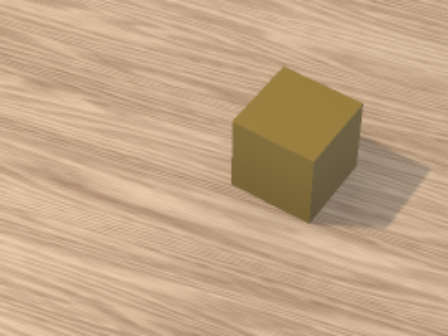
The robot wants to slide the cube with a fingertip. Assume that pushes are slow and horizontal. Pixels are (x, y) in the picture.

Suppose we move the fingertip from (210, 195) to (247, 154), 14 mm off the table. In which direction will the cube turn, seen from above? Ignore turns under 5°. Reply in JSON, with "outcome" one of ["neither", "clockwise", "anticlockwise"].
{"outcome": "clockwise"}
